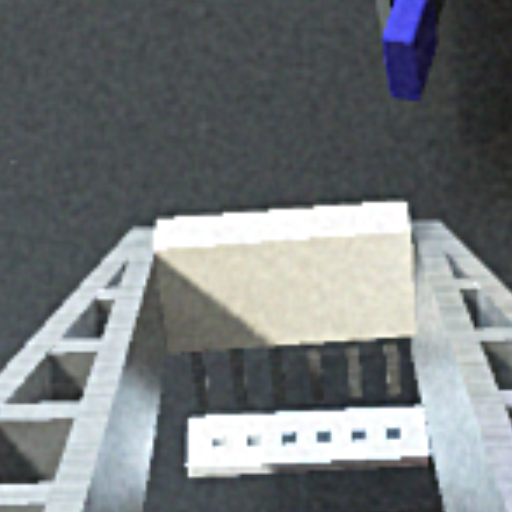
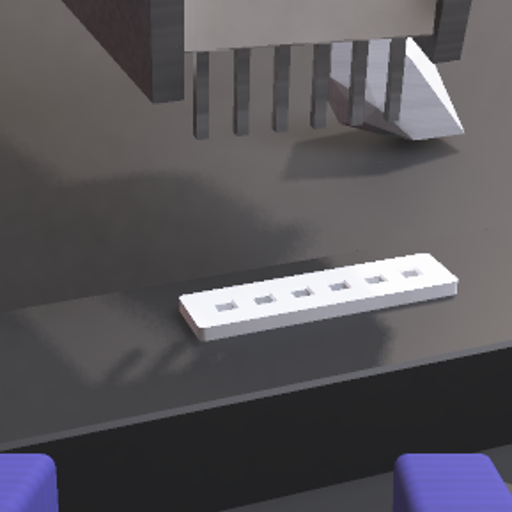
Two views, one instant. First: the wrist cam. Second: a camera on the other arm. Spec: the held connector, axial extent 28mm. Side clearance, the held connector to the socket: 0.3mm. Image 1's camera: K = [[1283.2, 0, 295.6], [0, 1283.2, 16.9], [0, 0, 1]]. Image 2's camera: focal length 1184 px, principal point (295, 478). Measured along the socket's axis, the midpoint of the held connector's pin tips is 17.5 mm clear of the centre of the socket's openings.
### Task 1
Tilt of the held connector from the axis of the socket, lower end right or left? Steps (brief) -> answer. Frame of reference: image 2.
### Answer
Lower end at (298, 128)
10 mm back along its center line: (302, 47)
If it were straight, that would be at (297, 46)
The difference has a component of 4.7 px right
At about 8.3 px/mm, that's 4.7 / 8.3 = 0.6 mm
Its rear end leans asin(0.6 / 10) = 3° that way, so its lower end points left
Answer: Left
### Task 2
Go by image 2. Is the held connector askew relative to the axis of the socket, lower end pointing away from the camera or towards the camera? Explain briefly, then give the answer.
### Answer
Lower end at (298, 128)
10 mm back along its center line: (302, 47)
If it were straight, that would be at (297, 46)
The difference has a component of 0.9 px towards the camera
At about 2.24 px/mm, that's 0.9 / 2.24 = 0.4 mm
Its rear end leans asin(0.4 / 10) = 2° that way, so its lower end points away from the camera
Answer: Away
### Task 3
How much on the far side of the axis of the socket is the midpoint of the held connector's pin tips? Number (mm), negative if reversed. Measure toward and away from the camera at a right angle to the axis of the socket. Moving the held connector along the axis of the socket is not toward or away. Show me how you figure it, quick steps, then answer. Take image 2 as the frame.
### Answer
Image 2: lower end at (298, 128), socket at (319, 288)
Image 1: lower end at (298, 397), socket at (307, 436)
Let g be the gap along the axis, d the offset away from image 2's camera, and s the offset to the right in image 2
s ≈ -2.5 mm
In image 2 it looks 19.8 mm out along the axis: 0.9 g + 0.43 d = 19.8
In image 1 it looks 5.0 mm out along the axis: 0.68 g - 0.68 d + 0.26 s = 5.0
Solving: g = 17.6 mm, d = 9.3 mm
Answer: 9.3
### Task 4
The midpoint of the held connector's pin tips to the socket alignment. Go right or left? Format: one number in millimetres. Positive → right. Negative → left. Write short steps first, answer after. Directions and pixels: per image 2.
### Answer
Lower end at (298, 128), socket at (319, 288)
Gap along the axis ≈ 17.5 mm
Pushed straight in, it lands at (300, 258)
Its miss has a component of 19.5 px left
Scale that way ≈ 7.66 px/mm
Offset = 19.5 / 7.66 = 2.5 mm
Answer: 2.5
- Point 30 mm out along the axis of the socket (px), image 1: (300, 276)
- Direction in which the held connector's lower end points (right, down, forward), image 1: [0.08, 0.90, 0.43]
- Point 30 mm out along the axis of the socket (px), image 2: (319, 45)
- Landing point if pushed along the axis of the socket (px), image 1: (303, 489)
